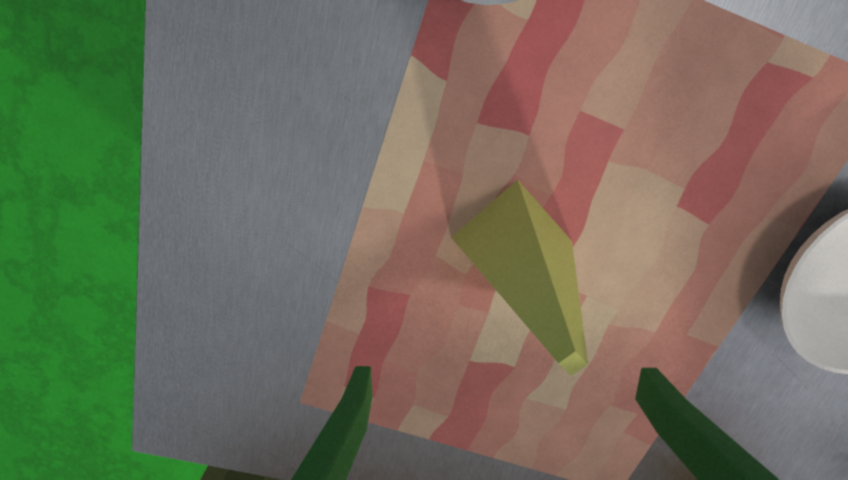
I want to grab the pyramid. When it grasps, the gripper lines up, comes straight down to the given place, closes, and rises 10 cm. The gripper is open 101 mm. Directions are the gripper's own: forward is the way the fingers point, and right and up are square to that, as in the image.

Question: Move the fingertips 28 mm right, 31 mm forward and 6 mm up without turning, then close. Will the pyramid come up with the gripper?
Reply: Yes
